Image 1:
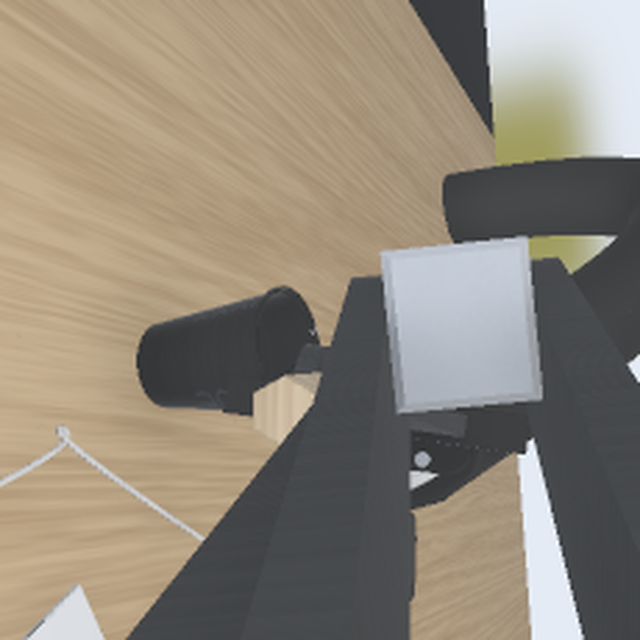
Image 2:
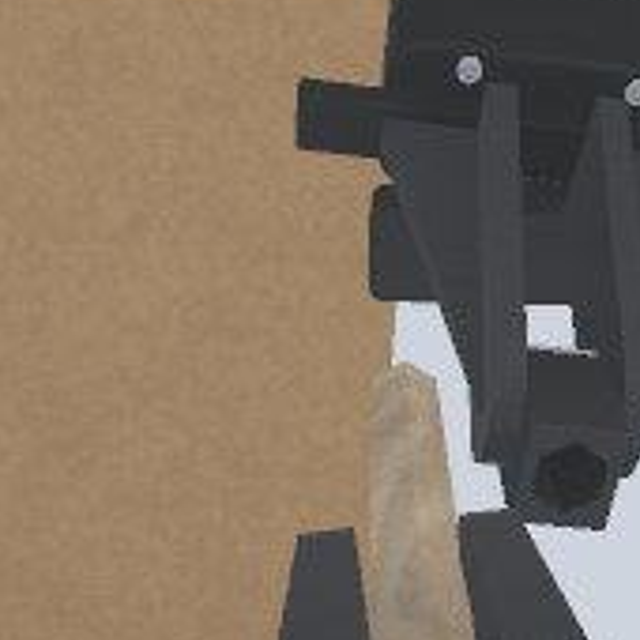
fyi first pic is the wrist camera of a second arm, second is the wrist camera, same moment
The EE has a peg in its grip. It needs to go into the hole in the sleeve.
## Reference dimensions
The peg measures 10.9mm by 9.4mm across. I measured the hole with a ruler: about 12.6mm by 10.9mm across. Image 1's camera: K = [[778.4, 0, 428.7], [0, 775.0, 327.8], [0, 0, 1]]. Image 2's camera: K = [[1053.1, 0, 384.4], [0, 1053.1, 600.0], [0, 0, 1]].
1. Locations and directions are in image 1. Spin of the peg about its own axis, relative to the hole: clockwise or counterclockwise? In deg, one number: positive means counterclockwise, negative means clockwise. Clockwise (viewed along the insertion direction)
6

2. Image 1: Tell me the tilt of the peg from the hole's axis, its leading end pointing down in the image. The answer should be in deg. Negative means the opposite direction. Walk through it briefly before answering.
Leading end at (283, 411)
20 mm back along its center line: (307, 404)
If it were straight, that would be at (307, 395)
The difference has a component of 8.6 px down in the image
At about 5.59 px/mm, that's 8.6 / 5.59 = 1.5 mm
Its rear end leans asin(1.5 / 20) = 4° that way, so its leading end points up in the image
Answer: -4

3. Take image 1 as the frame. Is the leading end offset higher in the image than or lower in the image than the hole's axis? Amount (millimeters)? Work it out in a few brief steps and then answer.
Leading end at (283, 411), hole at (457, 318)
Gap along the axis ≈ 0.5 mm
Pushed straight in, it lands at (282, 411)
Its miss has a component of 93.3 px down in the image
Scale that way ≈ 6.6 px/mm
Offset = 93.3 / 6.6 = 14.1 mm
Answer: lower, 14.1 mm

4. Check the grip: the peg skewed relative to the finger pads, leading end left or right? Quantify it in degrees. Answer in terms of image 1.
right, 2°
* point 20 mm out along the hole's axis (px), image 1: (456, 316)
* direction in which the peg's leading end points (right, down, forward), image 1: [-0.02, -0.04, -1.00]
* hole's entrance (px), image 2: (569, 479)
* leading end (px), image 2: (403, 395)
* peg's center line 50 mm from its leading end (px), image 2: (414, 557)
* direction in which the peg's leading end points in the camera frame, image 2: [-0.01, -0.52, 0.86]
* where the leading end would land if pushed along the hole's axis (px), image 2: (403, 393)

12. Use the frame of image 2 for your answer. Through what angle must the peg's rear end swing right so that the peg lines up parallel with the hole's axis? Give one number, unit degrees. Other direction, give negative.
-1
